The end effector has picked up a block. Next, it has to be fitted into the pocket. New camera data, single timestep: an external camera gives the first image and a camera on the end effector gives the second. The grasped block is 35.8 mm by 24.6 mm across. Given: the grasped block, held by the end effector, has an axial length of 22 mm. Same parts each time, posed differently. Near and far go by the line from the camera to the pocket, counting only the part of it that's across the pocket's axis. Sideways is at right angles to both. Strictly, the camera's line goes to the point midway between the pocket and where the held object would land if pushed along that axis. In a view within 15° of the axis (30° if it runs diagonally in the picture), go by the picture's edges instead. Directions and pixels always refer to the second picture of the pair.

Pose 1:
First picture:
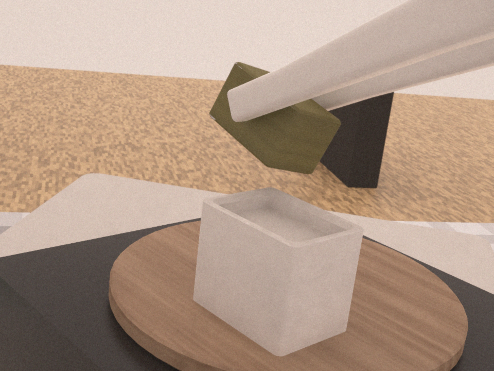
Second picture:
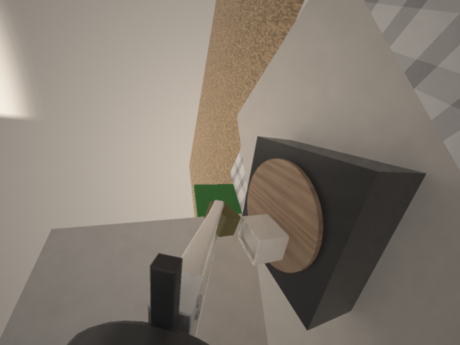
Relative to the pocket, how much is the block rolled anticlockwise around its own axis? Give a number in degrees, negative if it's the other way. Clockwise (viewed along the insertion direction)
0

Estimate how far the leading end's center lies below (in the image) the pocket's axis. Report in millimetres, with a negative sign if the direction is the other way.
-26.1

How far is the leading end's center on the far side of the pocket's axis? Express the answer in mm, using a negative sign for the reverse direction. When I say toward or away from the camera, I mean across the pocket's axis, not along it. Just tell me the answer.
12.7

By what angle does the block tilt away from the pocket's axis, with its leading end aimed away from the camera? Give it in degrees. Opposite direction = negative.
21

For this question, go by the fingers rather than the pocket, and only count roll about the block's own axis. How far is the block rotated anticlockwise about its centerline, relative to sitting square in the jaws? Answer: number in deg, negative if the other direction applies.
-2

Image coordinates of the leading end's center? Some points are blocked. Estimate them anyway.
[228, 217]

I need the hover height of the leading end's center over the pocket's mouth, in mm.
14.4

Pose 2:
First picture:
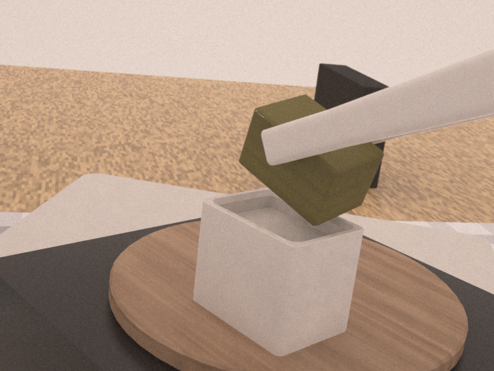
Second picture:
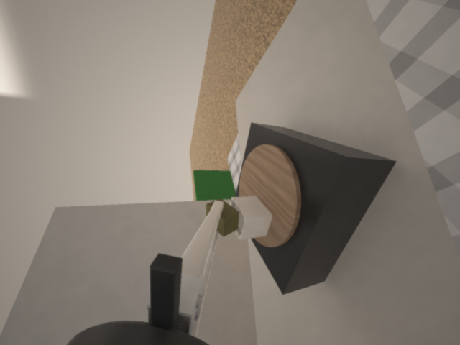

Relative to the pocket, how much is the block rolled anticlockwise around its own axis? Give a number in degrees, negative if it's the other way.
5

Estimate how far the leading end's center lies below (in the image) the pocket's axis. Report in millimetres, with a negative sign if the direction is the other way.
-5.7

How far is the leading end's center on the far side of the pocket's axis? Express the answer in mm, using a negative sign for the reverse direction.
-4.0

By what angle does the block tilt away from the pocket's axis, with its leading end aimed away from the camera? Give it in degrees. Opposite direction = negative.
11

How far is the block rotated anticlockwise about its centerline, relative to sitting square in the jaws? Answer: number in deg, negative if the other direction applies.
1

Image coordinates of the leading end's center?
[229, 212]

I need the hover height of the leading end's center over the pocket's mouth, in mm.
8.7

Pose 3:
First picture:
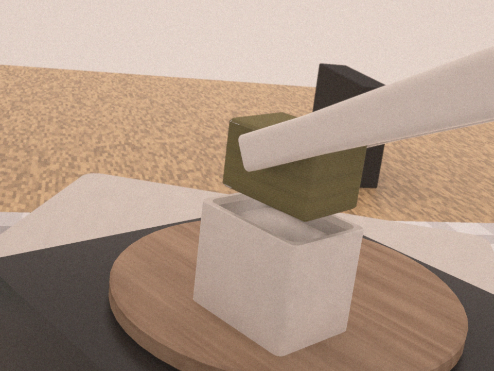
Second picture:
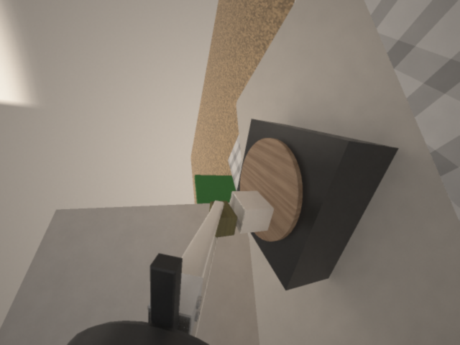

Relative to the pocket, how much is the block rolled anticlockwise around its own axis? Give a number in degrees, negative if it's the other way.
3

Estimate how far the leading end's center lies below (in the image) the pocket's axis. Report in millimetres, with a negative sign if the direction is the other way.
6.3

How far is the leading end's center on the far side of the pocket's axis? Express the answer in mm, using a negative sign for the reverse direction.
-1.8

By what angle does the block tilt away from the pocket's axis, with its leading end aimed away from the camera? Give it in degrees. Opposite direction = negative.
0

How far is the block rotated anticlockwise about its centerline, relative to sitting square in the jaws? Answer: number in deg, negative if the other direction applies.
0

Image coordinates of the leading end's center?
[230, 216]

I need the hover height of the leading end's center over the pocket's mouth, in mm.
7.9
